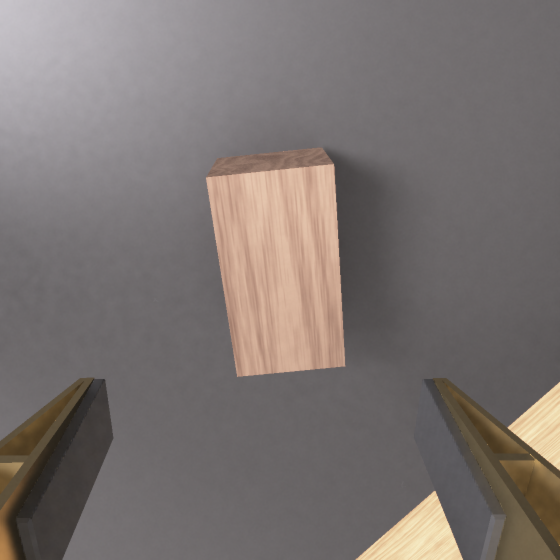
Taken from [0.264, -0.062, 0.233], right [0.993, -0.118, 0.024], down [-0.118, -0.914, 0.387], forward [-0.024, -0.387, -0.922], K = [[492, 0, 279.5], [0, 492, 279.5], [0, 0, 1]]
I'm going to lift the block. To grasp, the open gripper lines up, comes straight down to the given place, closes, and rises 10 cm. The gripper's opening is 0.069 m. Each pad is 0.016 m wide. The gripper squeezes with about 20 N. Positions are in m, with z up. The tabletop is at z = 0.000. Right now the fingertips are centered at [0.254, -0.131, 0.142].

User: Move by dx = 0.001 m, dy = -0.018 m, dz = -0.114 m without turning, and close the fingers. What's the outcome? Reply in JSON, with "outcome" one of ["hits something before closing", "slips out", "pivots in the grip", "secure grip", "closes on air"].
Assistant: {"outcome": "secure grip"}

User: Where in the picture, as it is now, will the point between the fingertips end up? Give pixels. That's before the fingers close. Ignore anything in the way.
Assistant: [274, 281]

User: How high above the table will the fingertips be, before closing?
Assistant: 0.029 m

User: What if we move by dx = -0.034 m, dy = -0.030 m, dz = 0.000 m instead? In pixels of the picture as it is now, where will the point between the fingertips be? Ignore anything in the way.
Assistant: [145, 522]

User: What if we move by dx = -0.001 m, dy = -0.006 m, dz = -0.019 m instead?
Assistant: [266, 383]

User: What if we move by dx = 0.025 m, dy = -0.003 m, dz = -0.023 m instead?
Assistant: [360, 351]

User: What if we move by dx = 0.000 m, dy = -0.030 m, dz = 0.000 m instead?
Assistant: [280, 506]
